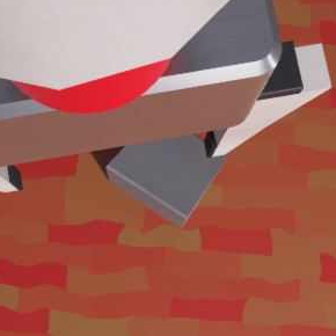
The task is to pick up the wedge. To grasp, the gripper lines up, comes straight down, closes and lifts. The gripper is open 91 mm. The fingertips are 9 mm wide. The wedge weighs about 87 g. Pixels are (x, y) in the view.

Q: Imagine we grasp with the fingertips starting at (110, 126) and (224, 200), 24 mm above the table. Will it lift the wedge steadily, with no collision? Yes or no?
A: Yes
